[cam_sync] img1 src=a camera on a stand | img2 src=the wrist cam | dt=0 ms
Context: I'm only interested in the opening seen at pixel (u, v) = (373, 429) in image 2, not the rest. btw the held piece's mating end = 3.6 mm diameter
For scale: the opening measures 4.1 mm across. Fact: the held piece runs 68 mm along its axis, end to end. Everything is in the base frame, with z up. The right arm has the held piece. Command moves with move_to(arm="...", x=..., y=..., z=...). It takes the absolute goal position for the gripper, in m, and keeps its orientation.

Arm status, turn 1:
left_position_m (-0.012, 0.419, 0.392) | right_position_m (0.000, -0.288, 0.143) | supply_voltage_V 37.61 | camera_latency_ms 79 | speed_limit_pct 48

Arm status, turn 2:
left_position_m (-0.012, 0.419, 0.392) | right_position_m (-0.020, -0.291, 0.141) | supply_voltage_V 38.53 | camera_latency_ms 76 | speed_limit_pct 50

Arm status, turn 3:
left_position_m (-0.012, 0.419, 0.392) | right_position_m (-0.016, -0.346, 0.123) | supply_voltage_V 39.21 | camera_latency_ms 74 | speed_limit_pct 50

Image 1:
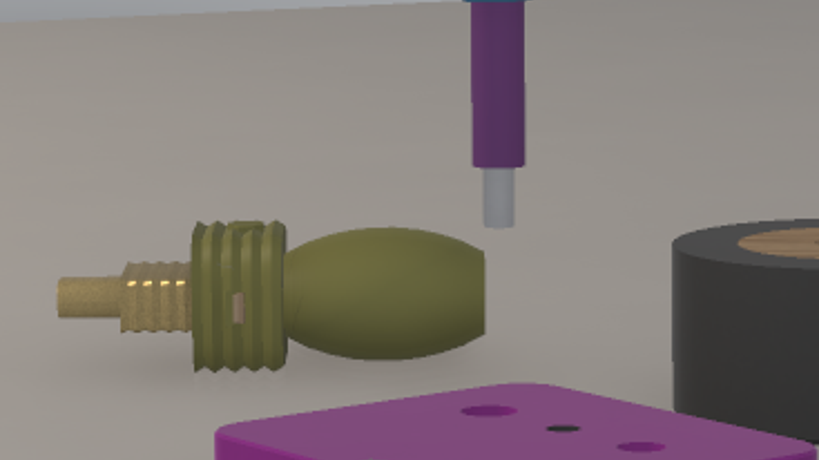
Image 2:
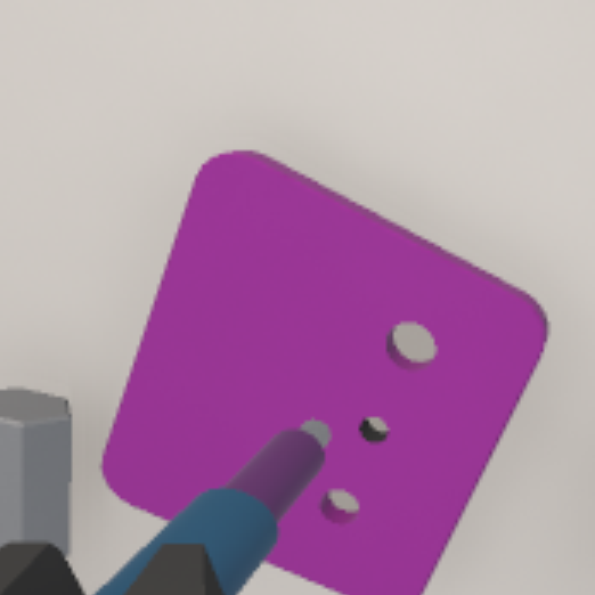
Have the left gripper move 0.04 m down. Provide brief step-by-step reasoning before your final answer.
Now at (-0.012, 0.419, 0.392)
Move by (0.000, 0.000, -0.040)
x: -0.012 + 0.000 = -0.012
y: 0.419 + 0.000 = 0.419
z: 0.392 - 0.040 = 0.352
Answer: move_to(arm="left", x=-0.012, y=0.419, z=0.352)
